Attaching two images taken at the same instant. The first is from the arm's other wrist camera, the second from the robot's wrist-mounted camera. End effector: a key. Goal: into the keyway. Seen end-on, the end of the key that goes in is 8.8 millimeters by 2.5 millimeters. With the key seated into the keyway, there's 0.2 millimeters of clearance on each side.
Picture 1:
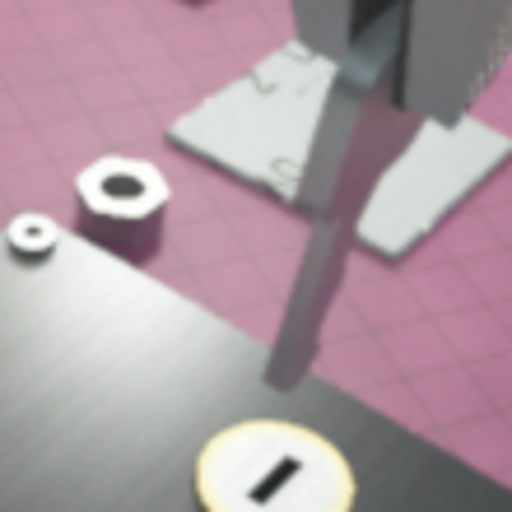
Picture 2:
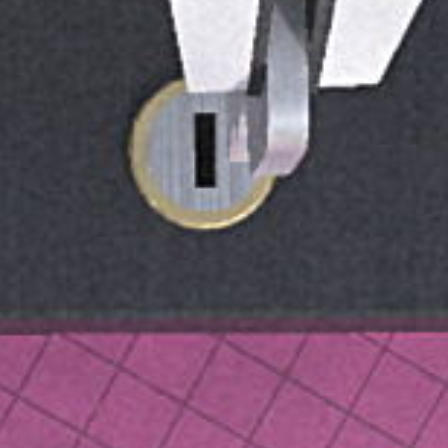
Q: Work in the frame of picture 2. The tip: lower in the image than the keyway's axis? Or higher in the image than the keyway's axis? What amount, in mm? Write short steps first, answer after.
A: Tip at [236, 127], keyway at [205, 150]
Gap along the axis ≈ 15.9 mm
Pushed straight in, it lands at [214, 149]
Its miss has a component of 1.5 px up in the image
Scale that way ≈ 8.24 px/mm
Offset = 1.5 / 8.24 = 0.2 mm
So: higher, 0.2 mm
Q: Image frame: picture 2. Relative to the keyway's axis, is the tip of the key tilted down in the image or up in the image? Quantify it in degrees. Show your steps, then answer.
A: Tip at [236, 127]
50 mm back along its center line: [282, 24]
If it were straight, that would be at [337, 26]
The difference has a component of 1.6 px up in the image
At about 11.85 px/mm, that's 1.6 / 11.85 = 0.1 mm
Its back end leans asin(0.1 / 50) = 0° that way
So: 0 degrees
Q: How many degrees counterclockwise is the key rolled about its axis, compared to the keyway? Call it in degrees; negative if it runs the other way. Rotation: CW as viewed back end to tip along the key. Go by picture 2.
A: 2
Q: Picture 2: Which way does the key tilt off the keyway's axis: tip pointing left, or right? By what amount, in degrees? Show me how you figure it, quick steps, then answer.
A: Tip at [236, 127]
50 mm back along its center line: [282, 24]
If it were straight, that would be at [337, 26]
The difference has a component of 54.1 px left
At about 11.31 px/mm, that's 54.1 / 11.31 = 4.8 mm
Its back end leans asin(4.8 / 50) = 6° that way, so its tip points right
So: right, 6 degrees
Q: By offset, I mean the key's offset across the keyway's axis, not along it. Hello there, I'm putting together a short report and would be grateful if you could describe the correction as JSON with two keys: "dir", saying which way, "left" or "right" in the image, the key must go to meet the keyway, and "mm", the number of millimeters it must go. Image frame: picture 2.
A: {"dir": "left", "mm": 1.1}
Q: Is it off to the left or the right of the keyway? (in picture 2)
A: right
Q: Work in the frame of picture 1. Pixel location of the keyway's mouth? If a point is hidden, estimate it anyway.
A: [275, 480]
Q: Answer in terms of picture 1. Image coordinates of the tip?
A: [286, 381]
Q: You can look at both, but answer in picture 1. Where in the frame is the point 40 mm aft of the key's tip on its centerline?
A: [379, 111]
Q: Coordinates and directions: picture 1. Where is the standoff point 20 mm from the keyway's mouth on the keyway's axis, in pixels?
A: [300, 359]
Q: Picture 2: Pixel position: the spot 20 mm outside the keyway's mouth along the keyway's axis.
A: [233, 122]
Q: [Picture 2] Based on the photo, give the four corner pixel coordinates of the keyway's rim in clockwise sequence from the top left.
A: [193, 112], [216, 112], [217, 188], [194, 188]
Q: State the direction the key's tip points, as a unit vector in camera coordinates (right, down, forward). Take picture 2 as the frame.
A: [-0.02, -0.12, 0.99]
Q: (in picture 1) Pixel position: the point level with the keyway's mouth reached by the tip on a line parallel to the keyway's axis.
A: [266, 476]
